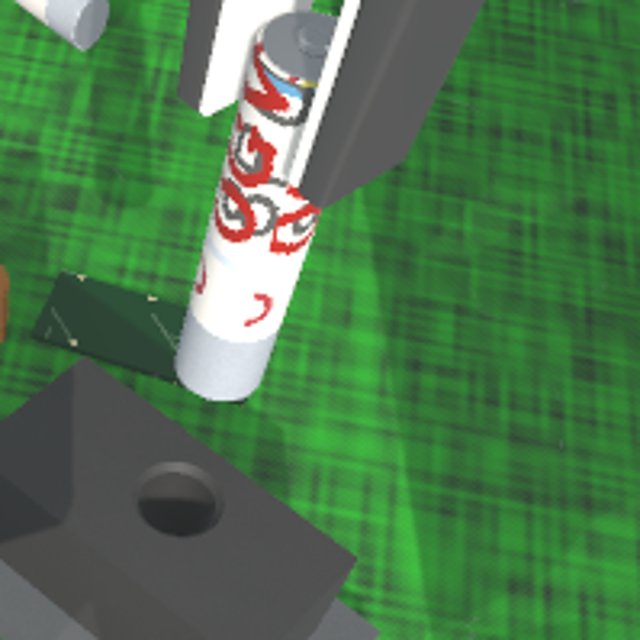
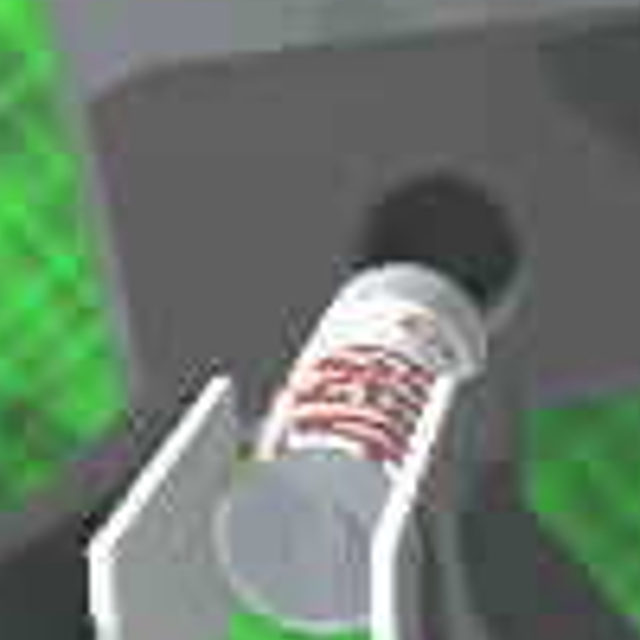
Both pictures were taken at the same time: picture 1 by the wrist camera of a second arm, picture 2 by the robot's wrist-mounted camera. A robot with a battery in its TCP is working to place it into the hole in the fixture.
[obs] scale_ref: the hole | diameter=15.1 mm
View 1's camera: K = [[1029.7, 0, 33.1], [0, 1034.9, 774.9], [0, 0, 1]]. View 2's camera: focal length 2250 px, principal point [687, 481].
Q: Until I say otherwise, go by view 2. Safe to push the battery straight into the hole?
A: Yes. It's lined up and straight, so slide it straight in.
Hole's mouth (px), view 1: [178, 499]
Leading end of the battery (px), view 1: [218, 369]
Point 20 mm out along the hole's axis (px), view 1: [201, 425]
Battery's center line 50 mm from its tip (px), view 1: [315, 45]
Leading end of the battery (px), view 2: [405, 342]
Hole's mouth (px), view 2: [443, 260]
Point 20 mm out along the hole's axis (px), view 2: [421, 307]
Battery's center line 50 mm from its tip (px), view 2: [321, 537]
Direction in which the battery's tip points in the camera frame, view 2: [-0.01, -0.32, 0.95]
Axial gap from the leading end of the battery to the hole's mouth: 32.9 mm
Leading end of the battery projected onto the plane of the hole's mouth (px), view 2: [442, 259]
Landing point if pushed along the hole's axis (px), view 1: [178, 499]
